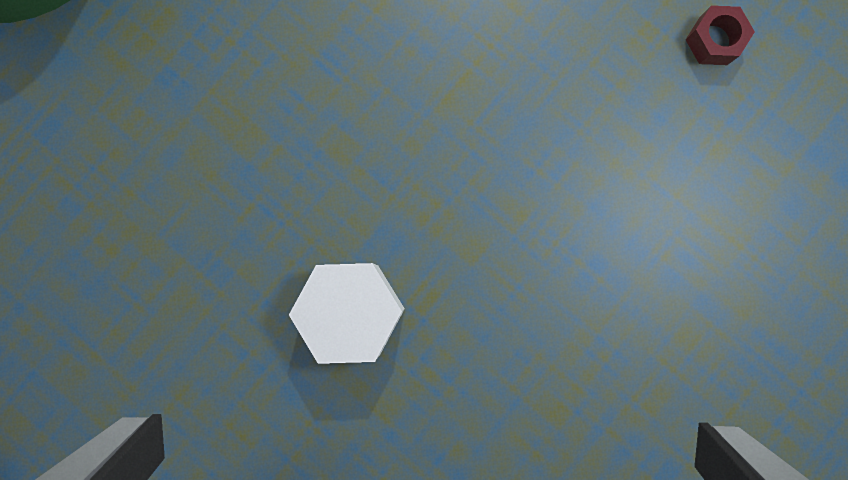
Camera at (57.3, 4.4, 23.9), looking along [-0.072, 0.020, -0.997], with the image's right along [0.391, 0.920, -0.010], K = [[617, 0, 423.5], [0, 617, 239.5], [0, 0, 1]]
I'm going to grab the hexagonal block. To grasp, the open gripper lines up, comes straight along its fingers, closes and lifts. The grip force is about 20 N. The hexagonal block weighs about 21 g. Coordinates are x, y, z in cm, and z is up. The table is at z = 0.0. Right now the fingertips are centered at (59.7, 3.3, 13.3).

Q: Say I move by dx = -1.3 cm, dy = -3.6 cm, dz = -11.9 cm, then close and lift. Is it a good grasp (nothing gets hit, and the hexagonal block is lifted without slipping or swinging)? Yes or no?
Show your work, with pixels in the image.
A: Open fingertips: (200, 360) and (447, 364)
Their height above the table: 1.4 cm
Way in: clear.
The fingers overlap it by 0.9 cm from their tips.
They only catch its edge, so the first finger pushes it aside.
Answer: No
